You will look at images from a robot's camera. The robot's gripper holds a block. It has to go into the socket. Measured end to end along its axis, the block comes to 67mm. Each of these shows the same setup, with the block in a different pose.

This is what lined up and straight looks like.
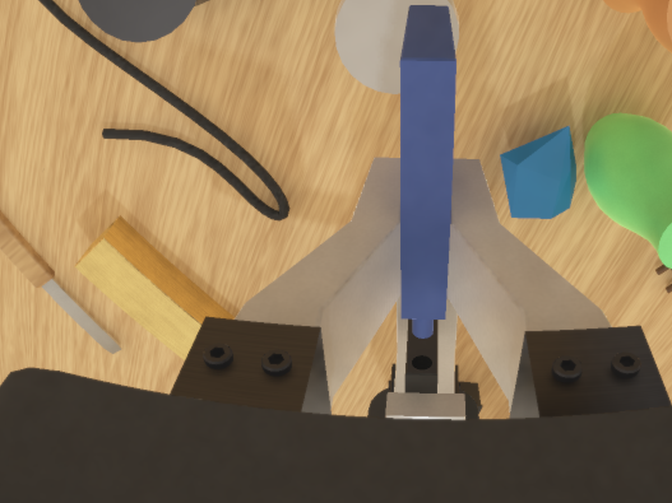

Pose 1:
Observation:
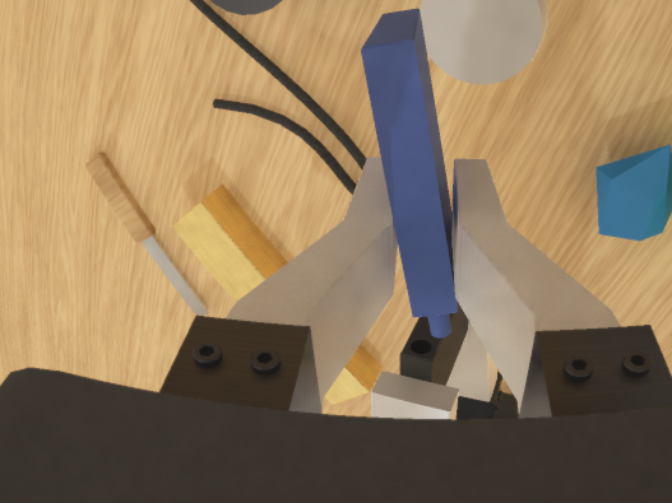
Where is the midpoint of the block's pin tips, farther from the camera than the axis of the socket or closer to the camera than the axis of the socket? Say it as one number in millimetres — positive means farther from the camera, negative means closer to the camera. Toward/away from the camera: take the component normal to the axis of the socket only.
0.0
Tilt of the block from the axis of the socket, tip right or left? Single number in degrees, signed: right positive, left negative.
10
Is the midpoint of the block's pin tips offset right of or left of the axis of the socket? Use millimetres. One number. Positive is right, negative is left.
0.0
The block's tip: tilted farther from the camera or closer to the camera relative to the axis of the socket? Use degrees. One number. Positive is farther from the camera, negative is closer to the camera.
-3

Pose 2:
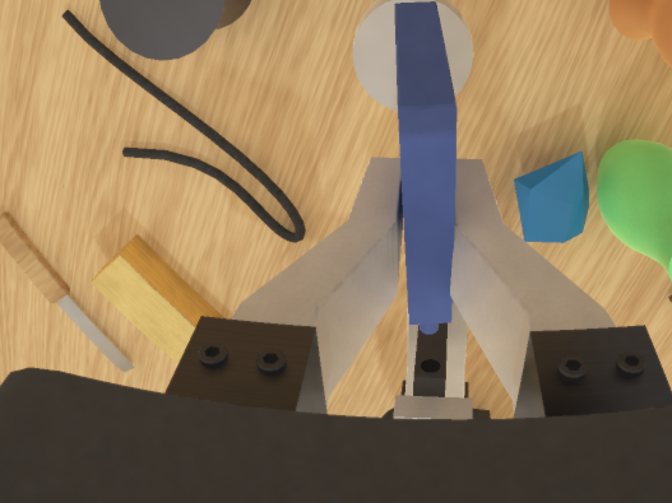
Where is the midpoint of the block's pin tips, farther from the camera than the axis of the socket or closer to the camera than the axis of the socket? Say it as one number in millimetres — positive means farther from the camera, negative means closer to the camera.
3.1
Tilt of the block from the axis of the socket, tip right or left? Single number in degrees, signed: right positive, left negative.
1
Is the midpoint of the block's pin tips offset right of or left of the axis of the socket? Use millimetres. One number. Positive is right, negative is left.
-2.3
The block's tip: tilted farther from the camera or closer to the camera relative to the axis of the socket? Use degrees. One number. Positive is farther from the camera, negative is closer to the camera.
15

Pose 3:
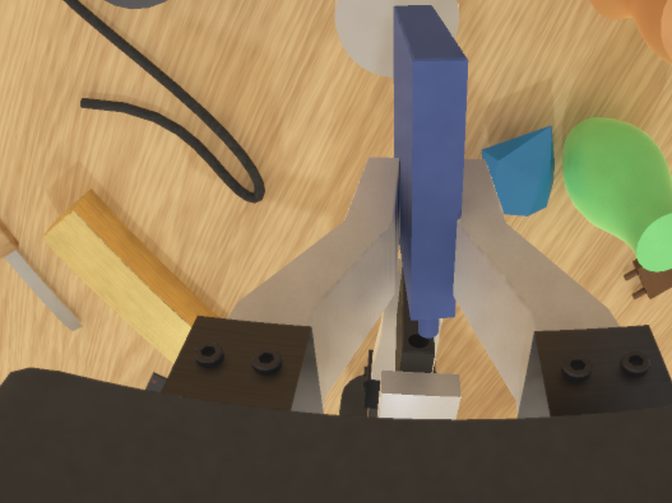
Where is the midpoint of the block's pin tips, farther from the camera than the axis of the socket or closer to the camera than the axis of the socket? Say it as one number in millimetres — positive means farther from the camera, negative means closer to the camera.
-2.5
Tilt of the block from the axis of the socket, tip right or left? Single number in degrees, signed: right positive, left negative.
5
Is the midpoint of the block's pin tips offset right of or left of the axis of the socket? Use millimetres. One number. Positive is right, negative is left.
0.4
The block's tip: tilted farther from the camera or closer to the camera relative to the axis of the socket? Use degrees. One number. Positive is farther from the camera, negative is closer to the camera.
1

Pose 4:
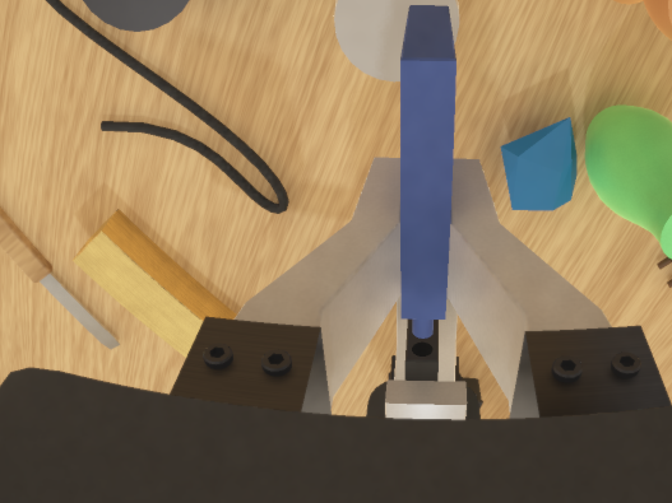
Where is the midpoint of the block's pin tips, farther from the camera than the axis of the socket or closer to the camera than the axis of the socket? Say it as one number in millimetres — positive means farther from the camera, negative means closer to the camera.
0.0
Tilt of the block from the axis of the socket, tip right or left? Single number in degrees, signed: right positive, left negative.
0
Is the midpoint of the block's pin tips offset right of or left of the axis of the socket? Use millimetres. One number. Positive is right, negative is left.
0.0
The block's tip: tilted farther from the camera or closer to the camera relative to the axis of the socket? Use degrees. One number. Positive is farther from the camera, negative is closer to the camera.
0

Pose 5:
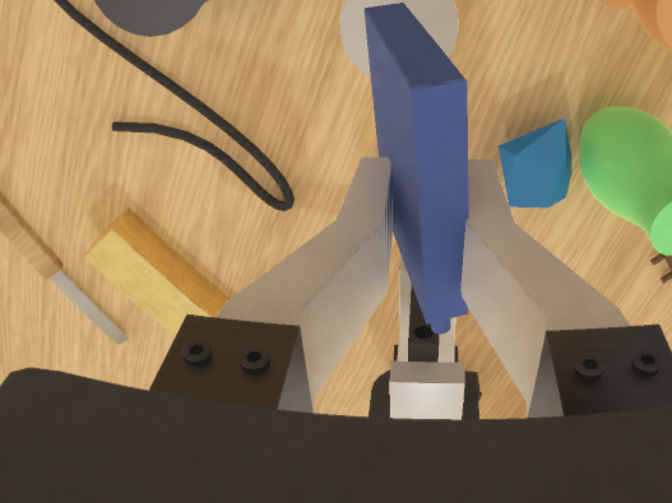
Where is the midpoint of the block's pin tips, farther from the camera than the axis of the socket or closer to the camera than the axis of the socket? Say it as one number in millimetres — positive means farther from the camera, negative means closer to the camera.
-8.2
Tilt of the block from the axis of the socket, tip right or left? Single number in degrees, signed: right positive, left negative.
3
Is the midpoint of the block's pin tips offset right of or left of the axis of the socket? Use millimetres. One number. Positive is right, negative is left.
-0.4
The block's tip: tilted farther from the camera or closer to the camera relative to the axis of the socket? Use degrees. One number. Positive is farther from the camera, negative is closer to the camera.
7
